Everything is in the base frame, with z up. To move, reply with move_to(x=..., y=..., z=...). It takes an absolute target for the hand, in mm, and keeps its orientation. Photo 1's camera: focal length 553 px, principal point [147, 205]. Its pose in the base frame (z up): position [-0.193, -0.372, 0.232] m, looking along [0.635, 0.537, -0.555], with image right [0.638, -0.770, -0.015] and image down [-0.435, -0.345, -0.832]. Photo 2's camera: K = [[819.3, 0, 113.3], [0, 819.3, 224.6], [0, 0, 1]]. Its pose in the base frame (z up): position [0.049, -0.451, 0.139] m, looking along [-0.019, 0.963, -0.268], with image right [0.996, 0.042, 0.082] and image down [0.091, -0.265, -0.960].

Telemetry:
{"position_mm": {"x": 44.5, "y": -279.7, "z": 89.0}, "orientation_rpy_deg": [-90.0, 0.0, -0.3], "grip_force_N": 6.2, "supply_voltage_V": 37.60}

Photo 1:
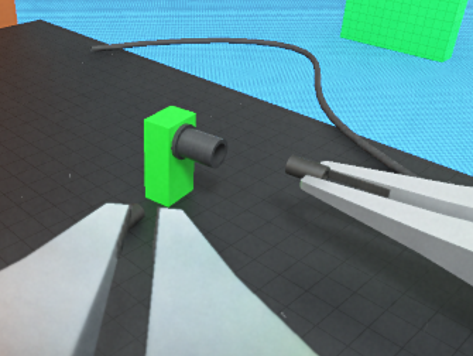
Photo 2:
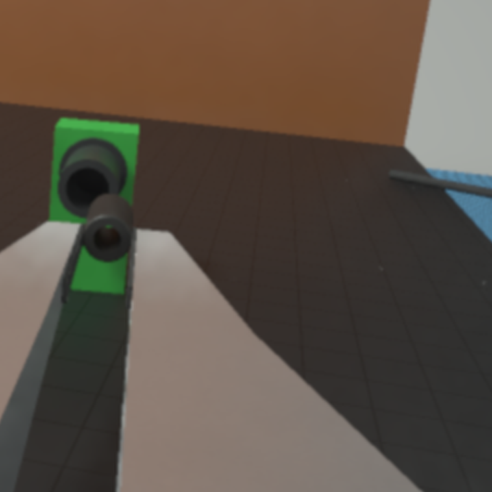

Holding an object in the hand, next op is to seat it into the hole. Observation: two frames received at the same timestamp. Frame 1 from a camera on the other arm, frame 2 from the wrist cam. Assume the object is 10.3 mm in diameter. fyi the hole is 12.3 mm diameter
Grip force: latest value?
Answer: 6.2 N
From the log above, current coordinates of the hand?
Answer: {"x": 44.5, "y": -279.7, "z": 89.0}
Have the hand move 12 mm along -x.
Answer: move_to(x=32.5, y=-279.7, z=89.0)
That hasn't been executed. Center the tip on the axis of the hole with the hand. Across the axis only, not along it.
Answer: move_to(x=36.5, y=-279.7, z=85.7)
